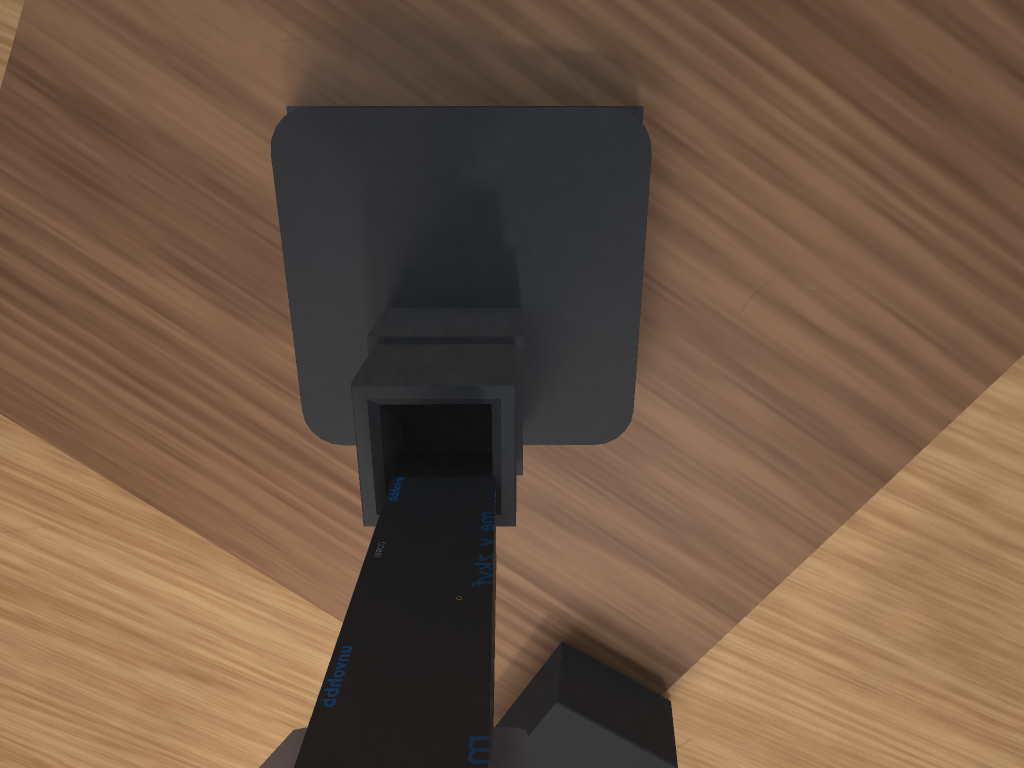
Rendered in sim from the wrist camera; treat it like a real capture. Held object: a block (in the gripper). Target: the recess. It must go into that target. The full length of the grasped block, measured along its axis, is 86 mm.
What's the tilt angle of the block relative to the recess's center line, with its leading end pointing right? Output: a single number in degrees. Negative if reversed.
0
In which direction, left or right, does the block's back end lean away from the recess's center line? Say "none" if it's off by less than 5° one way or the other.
none
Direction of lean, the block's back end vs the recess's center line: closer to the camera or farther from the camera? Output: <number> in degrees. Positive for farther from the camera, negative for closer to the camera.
-1
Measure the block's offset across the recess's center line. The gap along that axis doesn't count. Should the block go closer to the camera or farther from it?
Closer
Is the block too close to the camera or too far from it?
Too far
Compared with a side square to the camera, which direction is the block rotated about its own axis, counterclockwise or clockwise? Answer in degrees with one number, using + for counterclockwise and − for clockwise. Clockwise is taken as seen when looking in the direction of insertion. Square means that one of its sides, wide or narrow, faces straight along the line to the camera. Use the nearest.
10
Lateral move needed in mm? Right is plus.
-4 mm
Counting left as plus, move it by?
4 mm
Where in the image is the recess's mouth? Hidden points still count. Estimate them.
[436, 459]
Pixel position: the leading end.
[445, 520]
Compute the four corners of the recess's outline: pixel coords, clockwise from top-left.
[377, 408], [491, 407], [492, 507], [385, 507]
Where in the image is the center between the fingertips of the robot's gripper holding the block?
[411, 737]
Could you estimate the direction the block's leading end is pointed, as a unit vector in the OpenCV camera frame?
[-0.01, -0.33, 0.94]
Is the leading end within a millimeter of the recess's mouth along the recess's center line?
Yes
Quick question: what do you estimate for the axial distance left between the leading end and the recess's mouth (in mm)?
0 mm
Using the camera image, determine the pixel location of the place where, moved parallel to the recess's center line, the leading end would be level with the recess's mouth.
[446, 519]
